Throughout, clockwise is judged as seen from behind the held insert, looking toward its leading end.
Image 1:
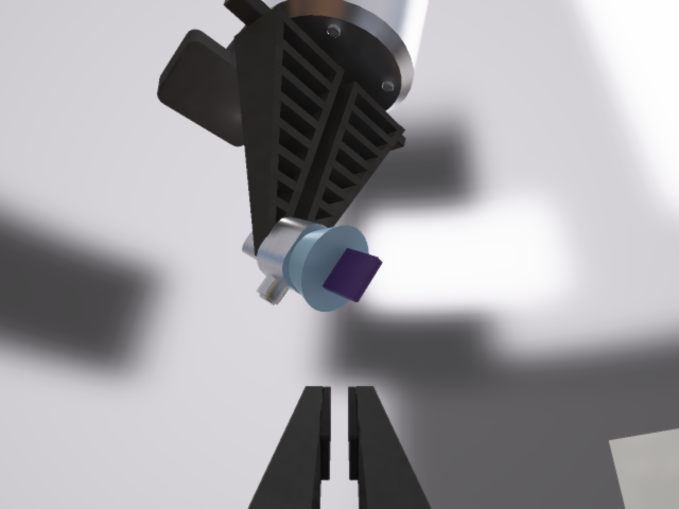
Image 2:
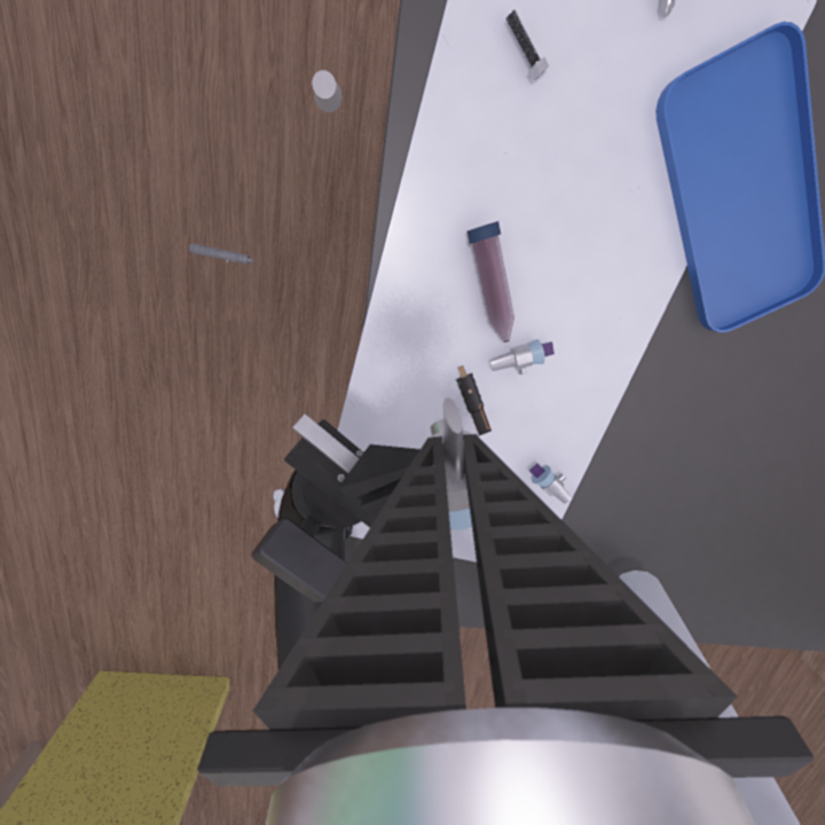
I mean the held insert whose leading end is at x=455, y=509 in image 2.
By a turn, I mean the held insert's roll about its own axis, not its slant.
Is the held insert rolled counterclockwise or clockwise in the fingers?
Counterclockwise
